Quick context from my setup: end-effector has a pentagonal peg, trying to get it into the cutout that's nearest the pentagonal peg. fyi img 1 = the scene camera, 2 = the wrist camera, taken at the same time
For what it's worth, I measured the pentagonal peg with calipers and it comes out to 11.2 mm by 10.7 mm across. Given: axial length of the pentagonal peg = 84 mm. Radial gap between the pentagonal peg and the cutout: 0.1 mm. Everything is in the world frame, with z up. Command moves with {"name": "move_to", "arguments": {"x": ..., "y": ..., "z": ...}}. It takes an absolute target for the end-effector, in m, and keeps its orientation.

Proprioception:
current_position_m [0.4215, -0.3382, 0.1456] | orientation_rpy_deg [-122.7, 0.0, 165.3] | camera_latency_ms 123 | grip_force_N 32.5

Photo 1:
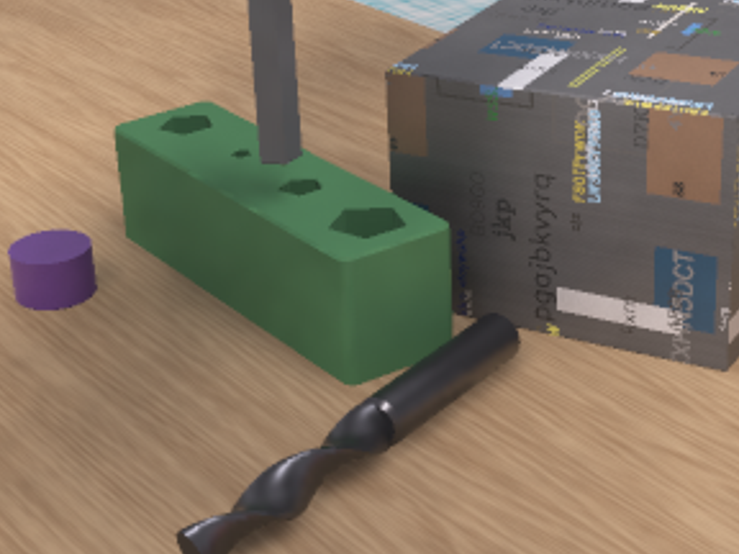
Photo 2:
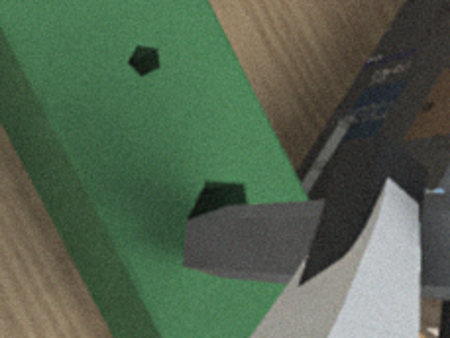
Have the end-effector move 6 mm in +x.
{"name": "move_to", "arguments": {"x": 0.4275, "y": -0.3382, "z": 0.1456}}
